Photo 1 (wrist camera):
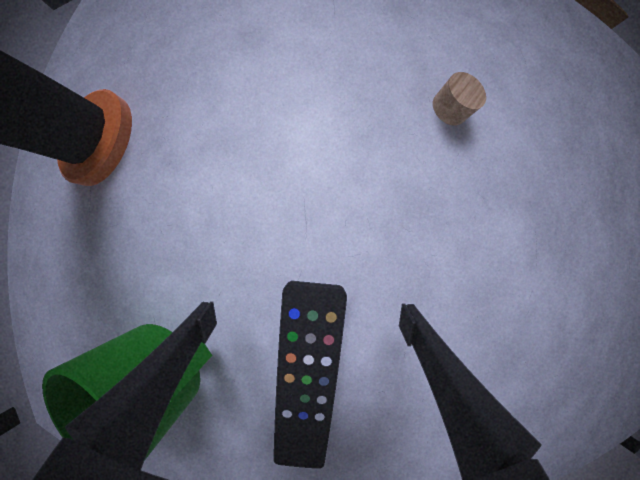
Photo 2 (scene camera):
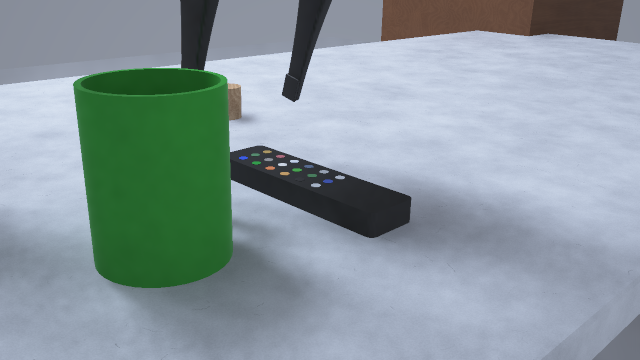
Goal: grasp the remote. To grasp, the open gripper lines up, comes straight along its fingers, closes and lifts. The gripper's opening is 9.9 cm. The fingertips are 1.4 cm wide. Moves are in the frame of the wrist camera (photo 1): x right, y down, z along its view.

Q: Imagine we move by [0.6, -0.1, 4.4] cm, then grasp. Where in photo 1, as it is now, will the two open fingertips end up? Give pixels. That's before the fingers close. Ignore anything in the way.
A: [246, 295] and [390, 296]

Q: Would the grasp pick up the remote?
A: Yes.
